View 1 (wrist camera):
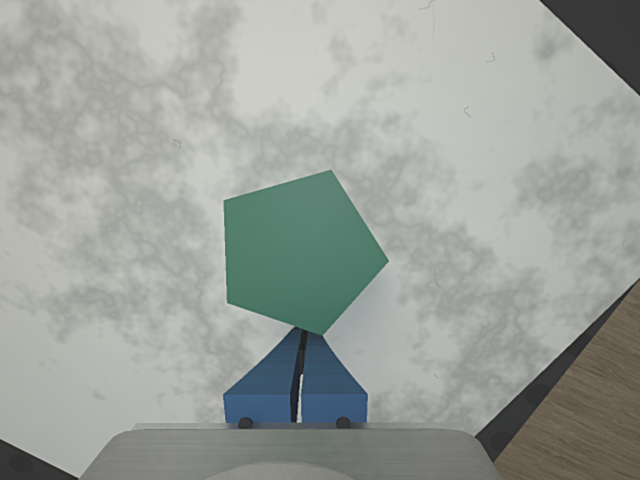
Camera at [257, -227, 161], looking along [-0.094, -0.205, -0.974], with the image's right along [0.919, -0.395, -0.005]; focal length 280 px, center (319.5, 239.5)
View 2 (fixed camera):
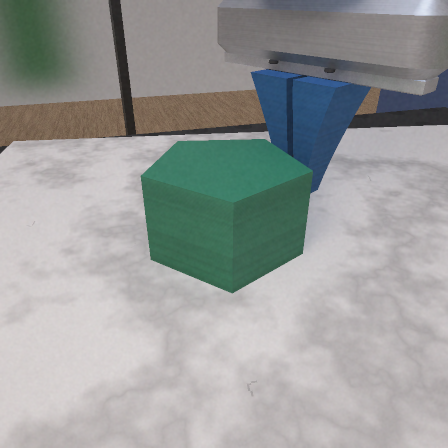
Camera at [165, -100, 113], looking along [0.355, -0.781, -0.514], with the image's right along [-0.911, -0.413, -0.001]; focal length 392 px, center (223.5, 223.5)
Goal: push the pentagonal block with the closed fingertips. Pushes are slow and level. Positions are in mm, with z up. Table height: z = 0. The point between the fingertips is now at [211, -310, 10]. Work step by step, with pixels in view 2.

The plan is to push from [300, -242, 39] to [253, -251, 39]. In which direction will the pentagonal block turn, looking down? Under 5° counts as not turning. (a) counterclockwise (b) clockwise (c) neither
Center of mass: [225, 205]
Path: [95, 160] to [186, 168]
Looking along the push, its line passes 1 mm left of the center of mass.
That leaves almost no lever to turn it.
Answer: c
